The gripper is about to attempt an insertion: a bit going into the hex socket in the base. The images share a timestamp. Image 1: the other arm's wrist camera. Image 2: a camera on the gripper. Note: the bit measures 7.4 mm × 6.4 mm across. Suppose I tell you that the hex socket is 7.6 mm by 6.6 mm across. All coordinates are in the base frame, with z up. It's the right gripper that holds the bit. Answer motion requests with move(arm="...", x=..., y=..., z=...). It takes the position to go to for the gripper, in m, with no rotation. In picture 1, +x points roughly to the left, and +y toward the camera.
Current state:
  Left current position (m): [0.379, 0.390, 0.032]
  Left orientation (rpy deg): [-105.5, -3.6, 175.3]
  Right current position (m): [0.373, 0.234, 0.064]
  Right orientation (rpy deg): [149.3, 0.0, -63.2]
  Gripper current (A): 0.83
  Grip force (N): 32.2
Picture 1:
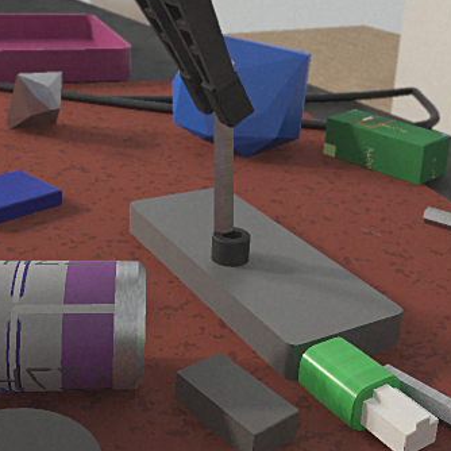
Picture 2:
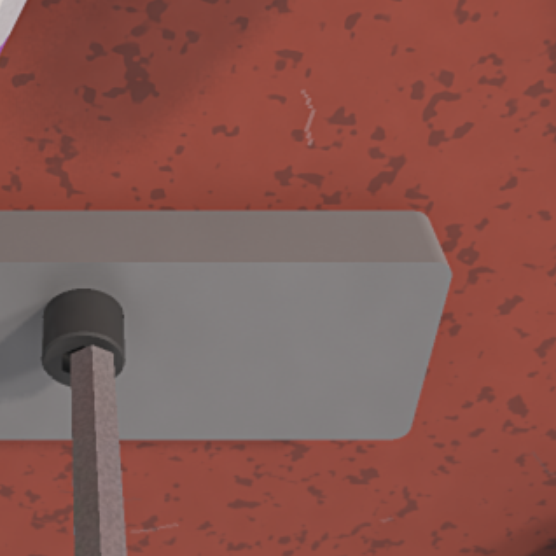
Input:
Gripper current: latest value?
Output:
0.83 A
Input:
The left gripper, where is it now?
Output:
[0.379, 0.390, 0.032]
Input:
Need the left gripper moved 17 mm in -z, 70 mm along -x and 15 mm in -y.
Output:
move(arm="left", x=0.309, y=0.375, z=0.015)
